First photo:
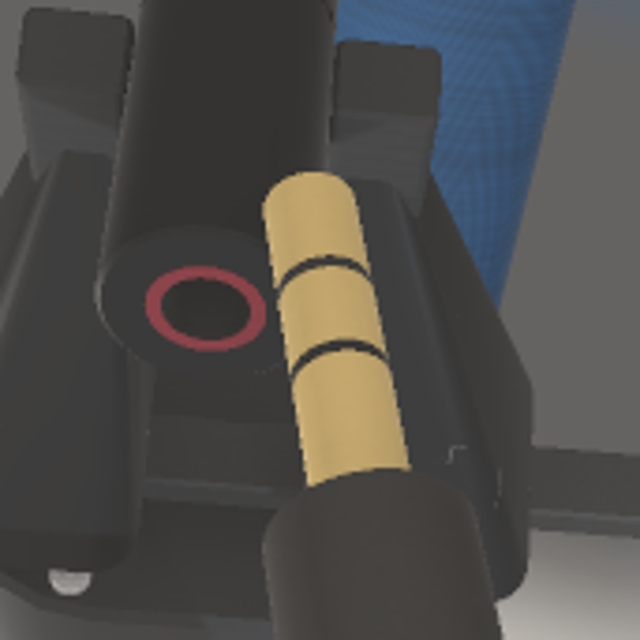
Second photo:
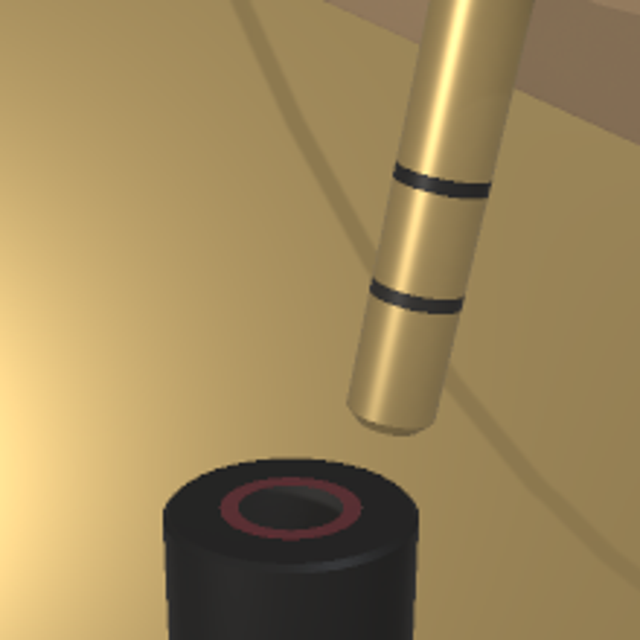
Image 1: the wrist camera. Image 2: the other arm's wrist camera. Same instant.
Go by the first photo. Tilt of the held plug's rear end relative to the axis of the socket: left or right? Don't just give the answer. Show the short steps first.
Leading end at [307, 198]
30 mm back along its center line: [370, 538]
If it were straight, that would be at [281, 547]
The difference has a component of 87.2 px right
At about 16.63 px/mm, that's 87.2 / 16.63 = 5.2 mm
Its rear end leans asin(5.2 / 30) = 10° that way, so its leading end points left
Answer: Right
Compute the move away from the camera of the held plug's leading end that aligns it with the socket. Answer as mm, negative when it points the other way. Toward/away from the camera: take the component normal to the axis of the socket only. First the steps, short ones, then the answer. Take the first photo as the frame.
The first photo: leading end at [307, 198], socket at [205, 309]
The second photo: leading end at [388, 423], socket at [290, 507]
Let g be the gap along the axis, d the offset away from the first photo's camera, and s the offset to the right in the first photo
s ≈ 6.5 mm
In the first photo it looks -8.5 mm out along the axis: 0.73 g + 0.68 d - 0.02 s = -8.5
In the second photo it looks 5.8 mm out along the axis: 0.9 g - 0.43 d - 0.01 s = 5.8
Solving: g = 0.4 mm, d = -12.8 mm
Answer: 12.8
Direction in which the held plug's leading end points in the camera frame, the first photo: [-0.17, -0.79, 0.58]
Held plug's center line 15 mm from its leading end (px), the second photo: [435, 208]
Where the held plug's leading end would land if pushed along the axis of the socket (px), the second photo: [387, 430]
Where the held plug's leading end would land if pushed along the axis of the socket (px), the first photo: [308, 193]
